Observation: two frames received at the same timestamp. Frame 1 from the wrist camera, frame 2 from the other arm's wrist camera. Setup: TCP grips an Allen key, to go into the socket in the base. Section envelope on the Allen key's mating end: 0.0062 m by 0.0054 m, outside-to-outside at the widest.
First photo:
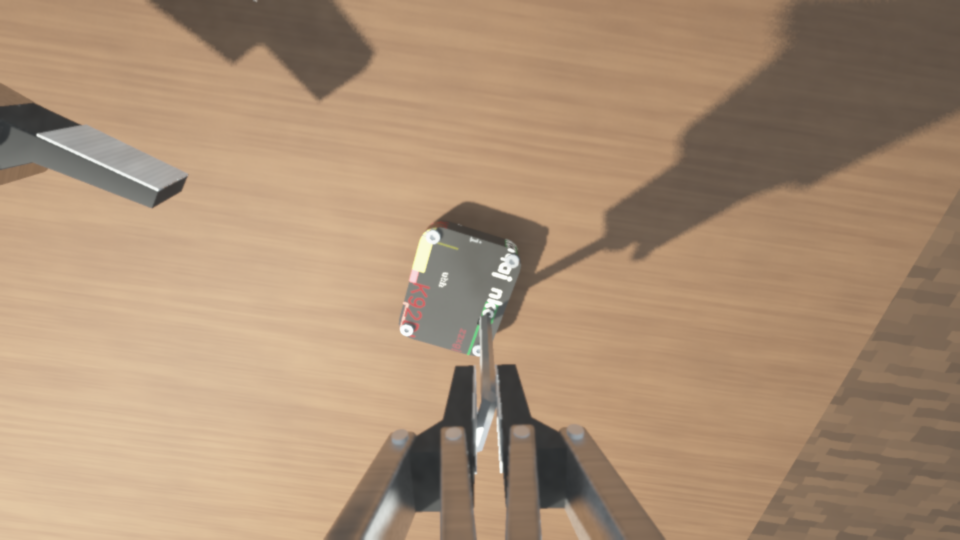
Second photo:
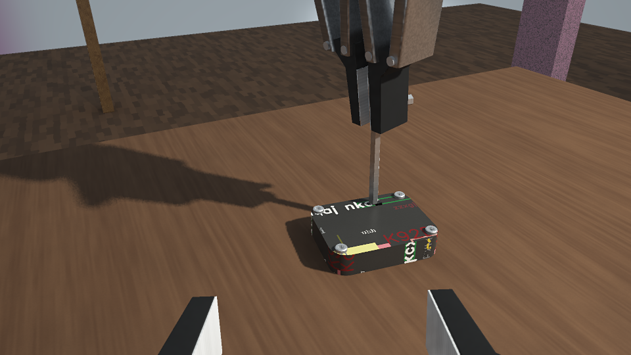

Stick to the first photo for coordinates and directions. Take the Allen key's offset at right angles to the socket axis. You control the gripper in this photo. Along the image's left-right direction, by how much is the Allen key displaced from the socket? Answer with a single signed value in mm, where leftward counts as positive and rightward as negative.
-0.8 mm
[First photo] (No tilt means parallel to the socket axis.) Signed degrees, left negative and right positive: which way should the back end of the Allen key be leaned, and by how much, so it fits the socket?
-2°
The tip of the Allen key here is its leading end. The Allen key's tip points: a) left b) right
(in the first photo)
a
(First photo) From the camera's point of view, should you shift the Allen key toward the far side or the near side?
The far side
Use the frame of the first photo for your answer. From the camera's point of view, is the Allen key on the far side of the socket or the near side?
The near side
